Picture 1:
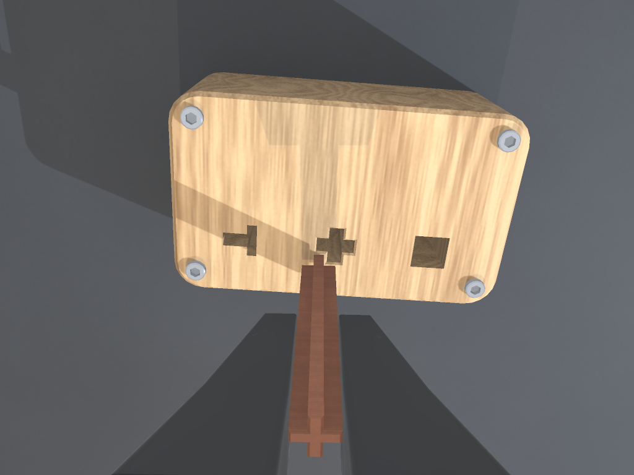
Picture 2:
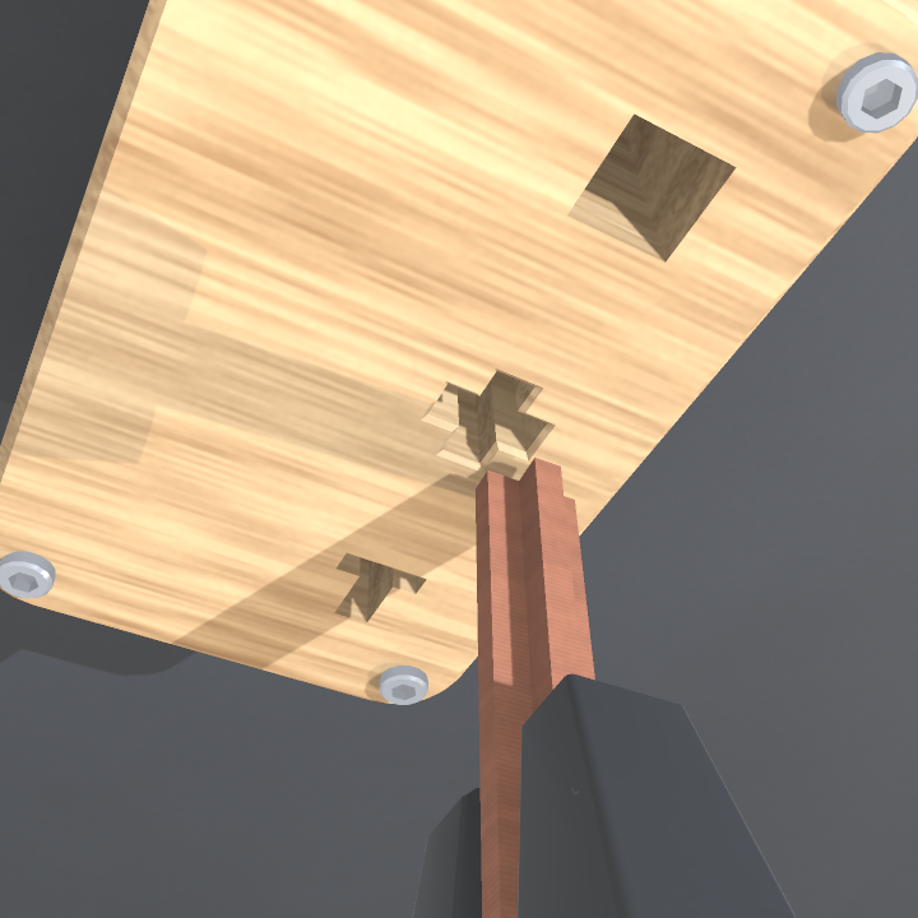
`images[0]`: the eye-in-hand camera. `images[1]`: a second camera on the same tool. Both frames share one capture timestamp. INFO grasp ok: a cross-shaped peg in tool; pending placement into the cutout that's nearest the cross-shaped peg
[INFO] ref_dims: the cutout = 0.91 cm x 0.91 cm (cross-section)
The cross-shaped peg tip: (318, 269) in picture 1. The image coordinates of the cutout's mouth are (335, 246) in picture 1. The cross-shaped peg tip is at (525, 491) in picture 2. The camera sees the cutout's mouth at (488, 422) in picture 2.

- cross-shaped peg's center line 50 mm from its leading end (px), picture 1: (315, 414)
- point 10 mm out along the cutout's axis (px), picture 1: (336, 265)
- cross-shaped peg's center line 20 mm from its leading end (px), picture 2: (538, 690)
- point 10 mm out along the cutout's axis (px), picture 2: (495, 509)
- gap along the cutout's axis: 2.0 mm
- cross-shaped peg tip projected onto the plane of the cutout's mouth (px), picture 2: (523, 474)
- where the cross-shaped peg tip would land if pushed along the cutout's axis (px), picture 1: (318, 265)

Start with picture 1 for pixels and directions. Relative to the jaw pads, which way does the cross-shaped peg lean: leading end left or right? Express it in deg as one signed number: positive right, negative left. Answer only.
0

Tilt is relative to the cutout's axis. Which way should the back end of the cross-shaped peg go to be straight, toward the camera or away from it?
Away from the camera, by 2°.

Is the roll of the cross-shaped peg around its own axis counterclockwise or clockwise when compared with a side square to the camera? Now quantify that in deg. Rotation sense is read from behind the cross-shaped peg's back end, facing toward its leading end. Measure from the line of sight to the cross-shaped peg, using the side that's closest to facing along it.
0 degrees

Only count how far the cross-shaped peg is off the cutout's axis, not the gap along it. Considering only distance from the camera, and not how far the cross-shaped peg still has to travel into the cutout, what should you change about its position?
Move it closer to the camera

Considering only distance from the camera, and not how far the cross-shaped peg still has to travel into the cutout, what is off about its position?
It is too far from the camera

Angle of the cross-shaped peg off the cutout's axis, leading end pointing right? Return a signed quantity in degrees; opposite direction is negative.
1

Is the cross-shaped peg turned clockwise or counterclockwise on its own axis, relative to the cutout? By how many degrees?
counterclockwise, 3 degrees

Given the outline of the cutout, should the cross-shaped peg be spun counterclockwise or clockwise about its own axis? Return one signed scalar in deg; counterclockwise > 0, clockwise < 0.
-3

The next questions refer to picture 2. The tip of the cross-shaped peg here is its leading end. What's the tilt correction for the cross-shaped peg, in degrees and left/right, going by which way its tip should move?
2° left

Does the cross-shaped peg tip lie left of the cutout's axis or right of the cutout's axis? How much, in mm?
right, 2.5 mm

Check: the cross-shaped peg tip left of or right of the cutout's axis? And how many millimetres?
right, 2.5 mm
